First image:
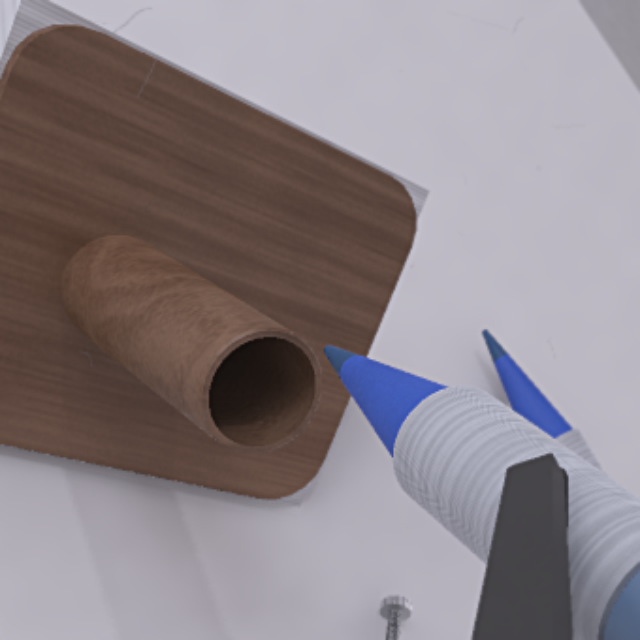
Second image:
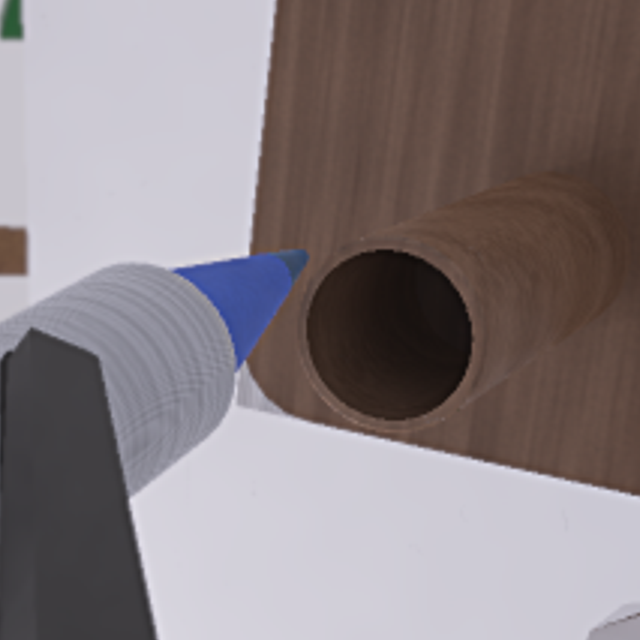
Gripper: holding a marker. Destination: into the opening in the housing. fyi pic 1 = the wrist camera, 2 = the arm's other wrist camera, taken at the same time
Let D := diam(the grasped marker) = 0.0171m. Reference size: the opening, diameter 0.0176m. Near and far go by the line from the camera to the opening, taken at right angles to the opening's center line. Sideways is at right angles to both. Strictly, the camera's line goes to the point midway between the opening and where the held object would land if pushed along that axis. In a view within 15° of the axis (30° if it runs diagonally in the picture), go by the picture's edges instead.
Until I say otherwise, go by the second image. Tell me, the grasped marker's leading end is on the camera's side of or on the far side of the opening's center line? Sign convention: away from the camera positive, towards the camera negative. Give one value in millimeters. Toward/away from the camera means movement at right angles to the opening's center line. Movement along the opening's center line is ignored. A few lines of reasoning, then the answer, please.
The second image: leading end at (300, 257), opening at (387, 335)
The first image: leading end at (328, 350), opening at (263, 392)
Let g be the gap along the axis, d the offset away from the second image's camera, and s the offset downward in the second image
s ≈ -10.8 mm
In the second image it looks 3.9 mm out along the axis: 0.39 g + 0.92 d + 0.07 s = 3.9
In the first image it looks 4.0 mm out along the axis: 0.55 g - 0.64 d - 0.54 s = 4.0
Solving: g = 1.7 mm, d = 4.3 mm
Answer: +4.3
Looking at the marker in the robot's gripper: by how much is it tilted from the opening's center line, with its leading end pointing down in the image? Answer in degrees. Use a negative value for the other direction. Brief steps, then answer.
Leading end at (300, 257)
30 mm back along its center line: (182, 334)
If it were straight, that would be at (168, 307)
The difference has a component of 30.4 px down in the image
At about 11.32 px/mm, that's 30.4 / 11.32 = 2.7 mm
Its back end leans asin(2.7 / 30) = 5° that way, so its leading end points up in the image
Answer: -5
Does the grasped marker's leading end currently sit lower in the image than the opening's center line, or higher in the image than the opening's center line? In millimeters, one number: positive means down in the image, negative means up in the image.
-10.8
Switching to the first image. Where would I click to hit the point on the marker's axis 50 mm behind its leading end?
(497, 482)
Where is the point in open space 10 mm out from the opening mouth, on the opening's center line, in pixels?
(295, 415)
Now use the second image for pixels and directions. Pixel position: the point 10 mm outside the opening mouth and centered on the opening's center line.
(350, 354)
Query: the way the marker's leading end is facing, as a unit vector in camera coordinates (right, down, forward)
[0.48, -0.30, 0.83]
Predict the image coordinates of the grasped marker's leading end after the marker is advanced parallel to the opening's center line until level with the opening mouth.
(307, 254)
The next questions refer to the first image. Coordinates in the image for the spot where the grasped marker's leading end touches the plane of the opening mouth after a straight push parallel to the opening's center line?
(323, 347)
